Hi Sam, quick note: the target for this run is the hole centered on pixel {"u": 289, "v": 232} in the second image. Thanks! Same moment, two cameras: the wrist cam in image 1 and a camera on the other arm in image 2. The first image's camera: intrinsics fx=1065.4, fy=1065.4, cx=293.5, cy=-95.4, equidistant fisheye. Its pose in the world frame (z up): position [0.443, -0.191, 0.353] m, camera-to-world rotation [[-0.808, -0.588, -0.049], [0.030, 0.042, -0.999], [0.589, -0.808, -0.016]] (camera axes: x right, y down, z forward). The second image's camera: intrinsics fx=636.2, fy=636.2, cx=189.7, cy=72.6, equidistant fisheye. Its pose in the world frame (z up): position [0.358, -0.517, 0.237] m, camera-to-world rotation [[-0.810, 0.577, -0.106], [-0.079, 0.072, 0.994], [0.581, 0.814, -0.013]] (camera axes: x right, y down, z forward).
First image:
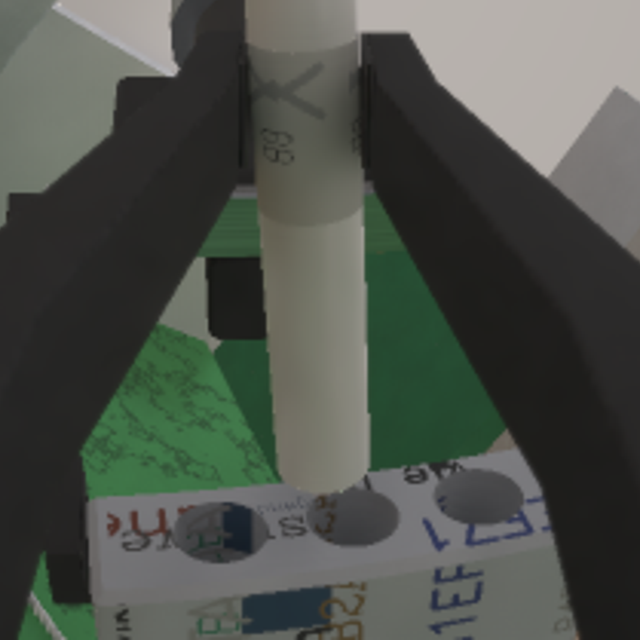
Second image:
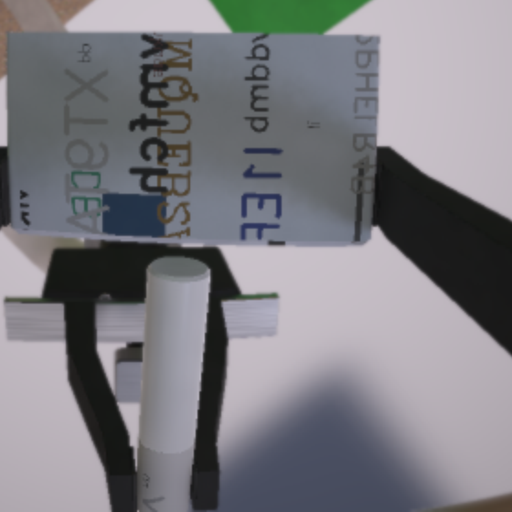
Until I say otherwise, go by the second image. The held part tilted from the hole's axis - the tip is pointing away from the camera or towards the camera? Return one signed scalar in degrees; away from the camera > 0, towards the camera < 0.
-1
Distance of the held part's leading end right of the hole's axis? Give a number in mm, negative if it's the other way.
-28
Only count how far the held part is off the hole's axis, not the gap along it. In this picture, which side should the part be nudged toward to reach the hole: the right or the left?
It should be nudged toward the right.
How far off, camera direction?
5 mm too close to the camera.
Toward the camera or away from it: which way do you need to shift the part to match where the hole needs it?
Away
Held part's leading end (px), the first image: (323,467)
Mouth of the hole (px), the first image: (478,496)
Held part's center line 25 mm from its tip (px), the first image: (318,356)
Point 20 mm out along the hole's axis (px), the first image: (489,412)
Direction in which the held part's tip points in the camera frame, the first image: [0.05, 0.98, 0.19]
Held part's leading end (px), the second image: (179,266)
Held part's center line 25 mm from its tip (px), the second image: (173,351)
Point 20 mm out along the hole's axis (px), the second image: (286,302)
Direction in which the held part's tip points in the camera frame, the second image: [0.07, -1.00, -0.07]
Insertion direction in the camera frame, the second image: [0.01, -1.00, -0.05]
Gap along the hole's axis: 9 mm
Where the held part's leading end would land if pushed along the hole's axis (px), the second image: (179,235)
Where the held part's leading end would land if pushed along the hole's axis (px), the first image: (322,502)
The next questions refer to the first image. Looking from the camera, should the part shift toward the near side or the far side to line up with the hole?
Far side
